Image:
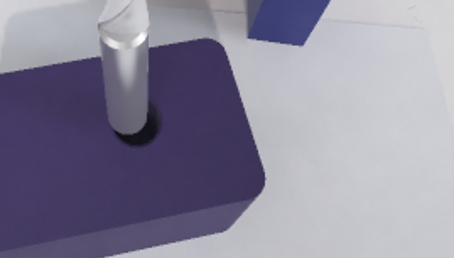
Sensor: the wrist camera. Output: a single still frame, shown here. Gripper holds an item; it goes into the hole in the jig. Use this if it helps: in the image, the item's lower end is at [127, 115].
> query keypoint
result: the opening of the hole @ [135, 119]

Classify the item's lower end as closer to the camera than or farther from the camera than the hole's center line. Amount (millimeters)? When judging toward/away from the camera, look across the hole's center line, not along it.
closer, 1.4 mm

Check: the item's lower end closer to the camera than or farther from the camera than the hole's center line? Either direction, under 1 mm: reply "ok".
closer

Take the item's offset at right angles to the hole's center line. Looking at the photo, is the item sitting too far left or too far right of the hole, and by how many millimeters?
Too far left, 2.5 mm

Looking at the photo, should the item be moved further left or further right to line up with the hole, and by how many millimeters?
Further right, 2.5 mm

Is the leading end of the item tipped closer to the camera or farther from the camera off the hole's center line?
closer

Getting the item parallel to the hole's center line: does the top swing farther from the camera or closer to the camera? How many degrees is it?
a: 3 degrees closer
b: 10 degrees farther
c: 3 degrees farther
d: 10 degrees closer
a

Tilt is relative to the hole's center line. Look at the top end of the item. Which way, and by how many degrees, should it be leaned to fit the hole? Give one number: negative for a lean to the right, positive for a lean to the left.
-2°

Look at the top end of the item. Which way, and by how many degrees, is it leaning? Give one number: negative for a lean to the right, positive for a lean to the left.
+2°

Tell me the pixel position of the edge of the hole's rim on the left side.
[111, 116]

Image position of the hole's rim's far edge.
[137, 95]

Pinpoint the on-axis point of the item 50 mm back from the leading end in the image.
[123, 33]

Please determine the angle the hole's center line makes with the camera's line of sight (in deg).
17 degrees

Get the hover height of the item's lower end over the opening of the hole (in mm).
6.8 mm

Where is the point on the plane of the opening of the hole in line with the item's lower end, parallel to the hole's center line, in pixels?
[127, 123]

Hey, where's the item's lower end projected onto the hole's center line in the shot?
[136, 111]
